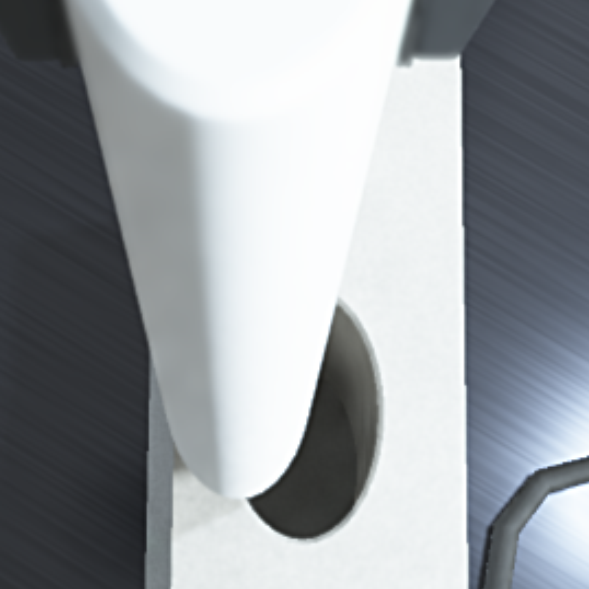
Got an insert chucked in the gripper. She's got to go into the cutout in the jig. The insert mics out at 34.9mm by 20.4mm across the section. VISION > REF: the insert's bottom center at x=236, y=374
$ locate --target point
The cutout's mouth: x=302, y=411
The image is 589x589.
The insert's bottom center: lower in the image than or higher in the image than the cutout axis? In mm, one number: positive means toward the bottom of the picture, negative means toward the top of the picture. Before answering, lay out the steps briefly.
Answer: Bottom at x=236, y=374, cutout at x=302, y=411
Gap along the axis ≈ 5.7 mm
Pushed straight in, it lands at x=237, y=383
Its miss has a component of 28.7 px toward the top of the picture
Scale that way ≈ 6.93 px/mm
Offset = 28.7 / 6.93 = 4.1 mm
So: -4.1

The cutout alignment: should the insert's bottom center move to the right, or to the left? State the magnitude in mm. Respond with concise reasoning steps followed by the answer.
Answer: Bottom at x=236, y=374, cutout at x=302, y=411
Gap along the axis ≈ 5.7 mm
Pushed straight in, it lands at x=237, y=383
Its miss has a component of 64.8 px to the left
Scale that way ≈ 7.08 px/mm
Offset = 64.8 / 7.08 = 9.2 mm
So: 9.2 mm right

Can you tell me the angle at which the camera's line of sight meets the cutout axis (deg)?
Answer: 12
